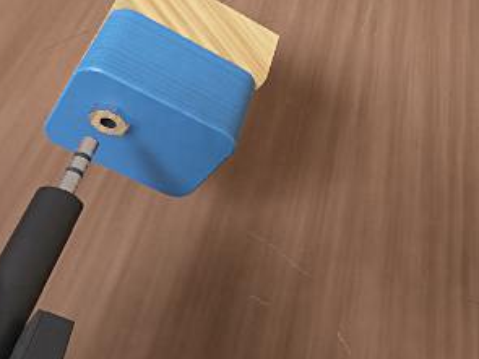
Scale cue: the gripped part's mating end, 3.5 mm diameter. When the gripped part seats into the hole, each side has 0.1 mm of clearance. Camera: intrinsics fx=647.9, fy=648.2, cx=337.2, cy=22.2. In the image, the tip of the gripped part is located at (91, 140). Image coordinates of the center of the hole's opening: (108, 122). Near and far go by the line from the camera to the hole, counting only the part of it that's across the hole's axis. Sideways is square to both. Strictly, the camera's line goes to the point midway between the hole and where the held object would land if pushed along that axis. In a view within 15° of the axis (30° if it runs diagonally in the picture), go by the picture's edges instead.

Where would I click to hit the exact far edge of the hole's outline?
(105, 127)
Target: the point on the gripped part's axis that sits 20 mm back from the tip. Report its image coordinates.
(44, 228)
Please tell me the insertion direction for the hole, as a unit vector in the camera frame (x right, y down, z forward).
[0.14, -0.67, 0.73]
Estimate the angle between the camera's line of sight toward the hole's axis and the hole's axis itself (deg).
57.2
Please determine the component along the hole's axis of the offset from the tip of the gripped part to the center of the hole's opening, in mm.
8
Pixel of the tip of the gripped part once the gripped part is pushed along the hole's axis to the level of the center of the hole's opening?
(106, 111)
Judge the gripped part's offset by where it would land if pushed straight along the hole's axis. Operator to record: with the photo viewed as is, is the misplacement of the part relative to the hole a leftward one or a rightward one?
Leftward
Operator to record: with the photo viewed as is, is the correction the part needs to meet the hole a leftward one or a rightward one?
Rightward
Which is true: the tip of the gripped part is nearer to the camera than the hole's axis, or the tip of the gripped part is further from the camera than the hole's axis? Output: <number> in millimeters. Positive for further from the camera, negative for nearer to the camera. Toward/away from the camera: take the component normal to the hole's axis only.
-4
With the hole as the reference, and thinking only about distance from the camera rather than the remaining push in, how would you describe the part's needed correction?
Further from the camera
